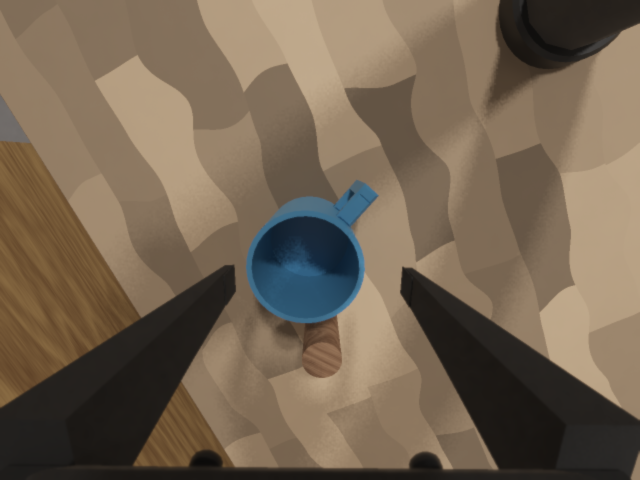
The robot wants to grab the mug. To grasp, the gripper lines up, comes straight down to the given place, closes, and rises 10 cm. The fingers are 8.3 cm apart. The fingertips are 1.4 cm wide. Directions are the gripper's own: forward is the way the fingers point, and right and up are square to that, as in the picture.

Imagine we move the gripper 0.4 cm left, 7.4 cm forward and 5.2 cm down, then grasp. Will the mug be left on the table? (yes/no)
yes

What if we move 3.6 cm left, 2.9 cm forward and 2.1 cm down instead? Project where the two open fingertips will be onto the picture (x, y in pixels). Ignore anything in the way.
(191, 291) and (327, 293)

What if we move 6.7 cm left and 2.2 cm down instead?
(108, 316) and (268, 318)
